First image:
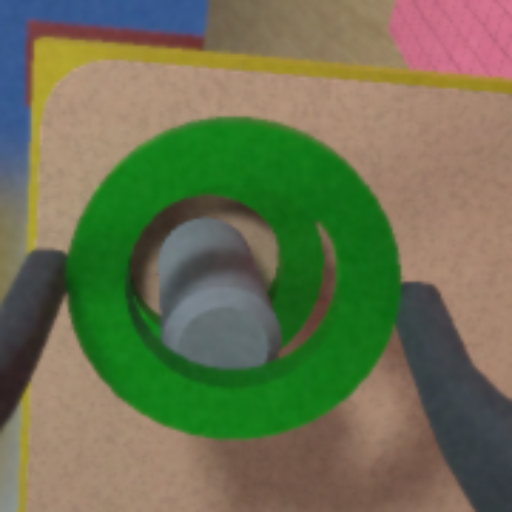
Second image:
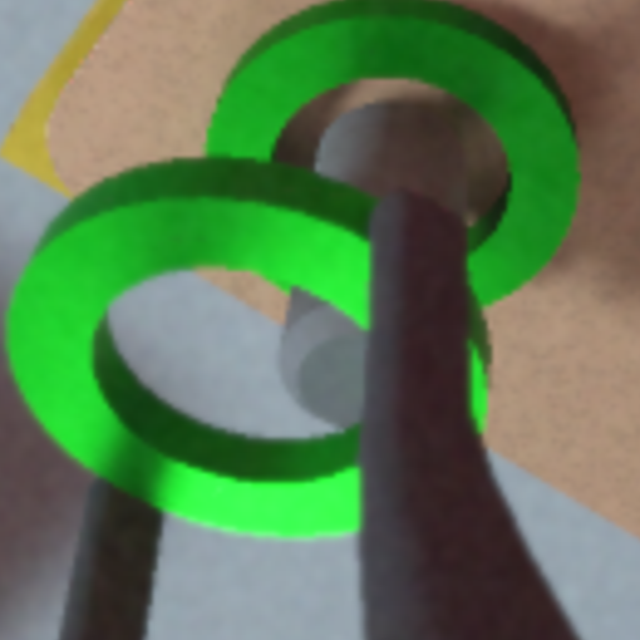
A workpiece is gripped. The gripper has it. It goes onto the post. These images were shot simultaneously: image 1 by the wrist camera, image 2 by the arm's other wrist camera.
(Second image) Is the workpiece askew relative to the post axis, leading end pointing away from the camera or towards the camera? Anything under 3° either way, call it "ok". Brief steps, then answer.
Leading end at (256, 337)
10 mm back along its center line: (230, 431)
If it were straight, that would be at (236, 425)
The difference has a component of 7.6 px away from the camera
At about 9.14 px/mm, that's 7.6 / 9.14 = 0.8 mm
Its back end leans asin(0.8 / 10) = 5° that way, so its leading end points towards the camera
So: Towards

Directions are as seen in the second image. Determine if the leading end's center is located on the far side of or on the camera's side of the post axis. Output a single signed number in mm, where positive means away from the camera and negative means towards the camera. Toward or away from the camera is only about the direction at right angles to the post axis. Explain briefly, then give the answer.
The second image: leading end at (256, 337), post at (364, 384)
The first image: leading end at (233, 274), post at (223, 349)
Let g be the gap along the axis, d the offset away from the second image's camera, and s the offset to the right in the second image
s ≈ -9.7 mm
In the second image it looks -2.7 mm out along the axis: 0.69 g + 0.72 d + 0.04 s = -2.7
In the first image it looks 3.1 mm across the axis (right is positive): -0.98 d + 0.2 s = 3.1
Solving: g = 2.0 mm, d = -5.1 mm
So: -5.1
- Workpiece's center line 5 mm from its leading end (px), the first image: (233, 288)
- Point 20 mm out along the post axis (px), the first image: (240, 433)
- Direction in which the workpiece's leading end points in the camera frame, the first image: [0.00, -0.25, 0.97]
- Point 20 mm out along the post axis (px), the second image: (341, 572)
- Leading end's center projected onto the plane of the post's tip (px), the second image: (259, 321)
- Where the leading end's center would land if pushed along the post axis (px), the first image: (231, 268)
